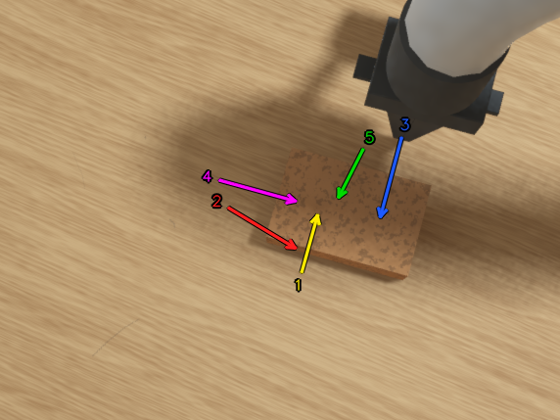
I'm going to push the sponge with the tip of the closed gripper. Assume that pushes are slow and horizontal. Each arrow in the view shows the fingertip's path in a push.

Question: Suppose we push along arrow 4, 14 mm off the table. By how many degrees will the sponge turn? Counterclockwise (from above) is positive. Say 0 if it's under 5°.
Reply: 0
